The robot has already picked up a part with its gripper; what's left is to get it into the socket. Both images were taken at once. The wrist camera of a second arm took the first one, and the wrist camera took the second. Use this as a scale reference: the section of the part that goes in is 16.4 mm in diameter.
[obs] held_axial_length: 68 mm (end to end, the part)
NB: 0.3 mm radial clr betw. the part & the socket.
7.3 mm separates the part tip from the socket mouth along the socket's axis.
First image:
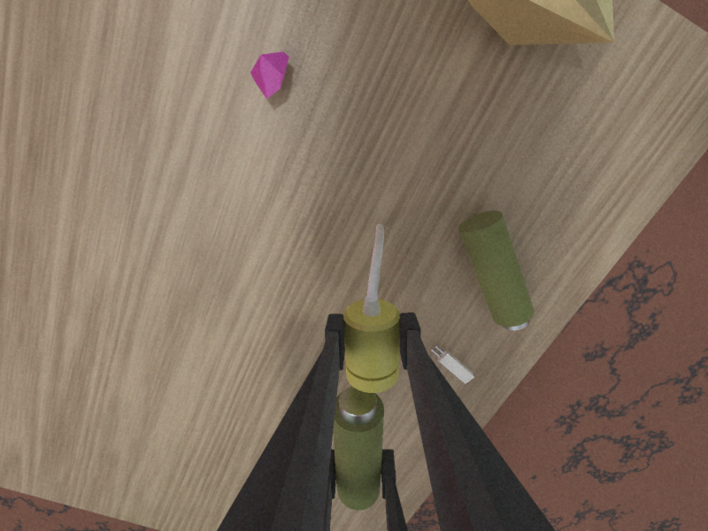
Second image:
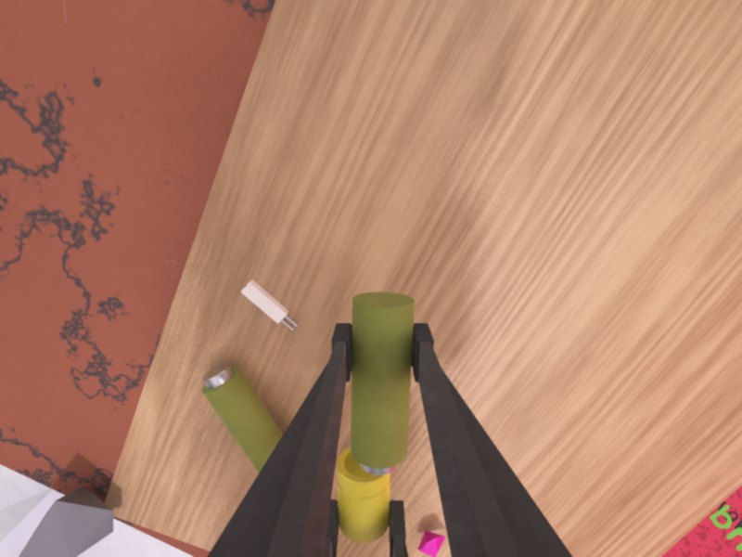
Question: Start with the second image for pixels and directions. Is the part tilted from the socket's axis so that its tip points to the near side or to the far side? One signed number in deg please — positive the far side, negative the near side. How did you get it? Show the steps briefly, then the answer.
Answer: If it were straight, the part would be seen about 48° from end-on
It's seen about 52° from end-on
Its rear end leans 52 - 48 = 4° to the far side, so its tip points to the near side
So: -4
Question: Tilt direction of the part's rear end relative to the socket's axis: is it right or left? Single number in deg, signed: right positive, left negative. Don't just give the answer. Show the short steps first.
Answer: Tip at (378, 461)
50 mm back along its center line: (382, 345)
If it were straight, that would be at (379, 349)
The difference has a component of 3.3 px right
At about 2.66 px/mm, that's 3.3 / 2.66 = 1.2 mm
Its rear end leans asin(1.2 / 50) = 1° that way, so its tip points left
So: 1
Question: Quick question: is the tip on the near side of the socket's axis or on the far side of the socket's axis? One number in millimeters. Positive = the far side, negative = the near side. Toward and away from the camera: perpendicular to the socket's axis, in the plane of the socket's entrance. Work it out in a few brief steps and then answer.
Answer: The second image: tip at (378, 461), socket at (363, 461)
The first image: tip at (357, 399), socket at (372, 373)
Let g be the gap along the axis, d the offset away from the second image's camera, and s the offset to the right in the second image
s ≈ 6.3 mm
In the second image it looks 0.1 mm out along the axis: 0.74 g + 0.67 d - 0.02 s = 0.1
In the first image it looks 10.7 mm out along the axis: 0.73 g - 0.68 d = 10.7
Solving: g = 7.4 mm, d = -7.8 mm
So: -7.8
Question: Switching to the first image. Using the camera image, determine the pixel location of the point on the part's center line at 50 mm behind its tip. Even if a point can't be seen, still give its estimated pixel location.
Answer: (358, 466)
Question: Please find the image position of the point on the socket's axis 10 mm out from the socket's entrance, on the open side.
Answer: (372, 390)
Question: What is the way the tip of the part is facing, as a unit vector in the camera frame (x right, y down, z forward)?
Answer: [-0.01, -0.87, -0.50]
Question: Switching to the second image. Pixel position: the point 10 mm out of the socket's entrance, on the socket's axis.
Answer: (363, 442)
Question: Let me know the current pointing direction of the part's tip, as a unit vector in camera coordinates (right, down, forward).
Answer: [-0.02, 0.98, 0.19]
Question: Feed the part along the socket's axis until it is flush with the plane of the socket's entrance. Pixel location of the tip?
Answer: (378, 475)
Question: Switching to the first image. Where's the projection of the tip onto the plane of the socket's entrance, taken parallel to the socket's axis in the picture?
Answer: (357, 387)
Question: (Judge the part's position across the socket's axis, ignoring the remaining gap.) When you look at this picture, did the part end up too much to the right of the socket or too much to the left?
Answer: left
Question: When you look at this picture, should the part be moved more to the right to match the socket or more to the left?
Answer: right
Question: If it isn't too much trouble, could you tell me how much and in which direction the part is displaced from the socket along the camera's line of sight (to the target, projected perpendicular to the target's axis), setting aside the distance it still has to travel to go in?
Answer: 7.7 mm toward the camera
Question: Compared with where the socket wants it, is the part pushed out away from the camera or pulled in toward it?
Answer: Pulled in
